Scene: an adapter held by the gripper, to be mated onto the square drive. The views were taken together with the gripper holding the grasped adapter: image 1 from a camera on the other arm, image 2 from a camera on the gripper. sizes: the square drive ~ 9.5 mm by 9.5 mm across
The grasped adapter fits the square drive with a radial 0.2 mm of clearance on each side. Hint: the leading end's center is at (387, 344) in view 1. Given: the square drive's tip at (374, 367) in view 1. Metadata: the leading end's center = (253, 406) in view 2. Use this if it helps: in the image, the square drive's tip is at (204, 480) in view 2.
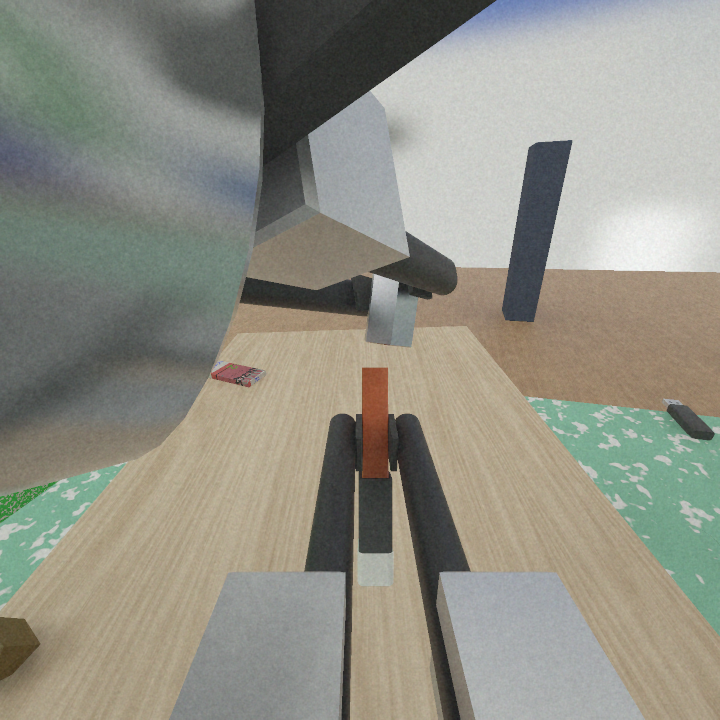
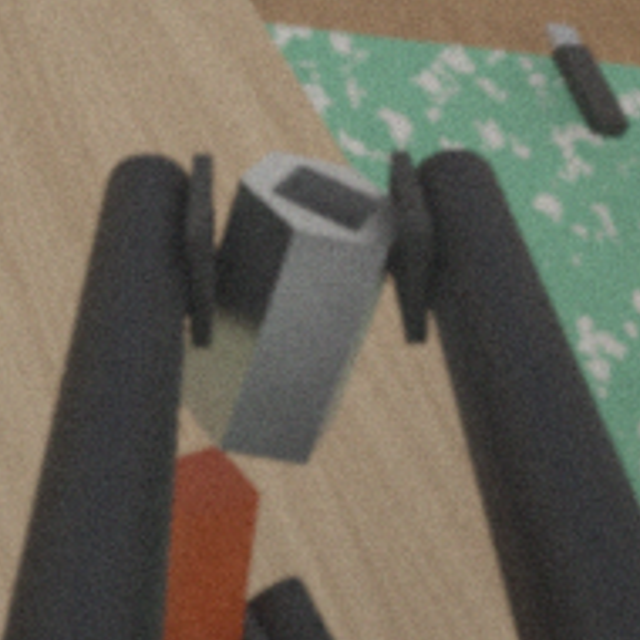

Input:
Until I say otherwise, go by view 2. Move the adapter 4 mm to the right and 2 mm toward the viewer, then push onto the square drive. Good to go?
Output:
Not yet. That move goes the wrong way. Tilt the adapter's back end 10.2 degrees to the left, pivoting on its leading end. Turn it 33.2 degrees clockwise, as seen from its back end. Move the adapter 4 mm to the left and 2 mm toward the viewer. Then guide it straight on.

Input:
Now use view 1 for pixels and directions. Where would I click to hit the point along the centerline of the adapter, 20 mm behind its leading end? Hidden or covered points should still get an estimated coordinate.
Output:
(394, 290)

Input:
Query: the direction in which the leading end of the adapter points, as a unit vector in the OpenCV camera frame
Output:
[-0.12, 0.99, 0.09]

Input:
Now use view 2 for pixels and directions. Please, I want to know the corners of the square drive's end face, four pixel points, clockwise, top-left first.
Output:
(146, 467), (217, 443), (263, 495), (189, 522)

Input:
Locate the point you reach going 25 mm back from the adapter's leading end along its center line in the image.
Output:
(321, 212)

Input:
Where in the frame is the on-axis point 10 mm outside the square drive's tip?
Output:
(214, 402)

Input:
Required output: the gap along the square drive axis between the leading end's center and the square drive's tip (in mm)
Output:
9 mm

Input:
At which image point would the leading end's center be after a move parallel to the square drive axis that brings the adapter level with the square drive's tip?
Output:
(243, 474)

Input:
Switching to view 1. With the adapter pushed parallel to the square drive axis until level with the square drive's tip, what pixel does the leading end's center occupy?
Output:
(387, 367)
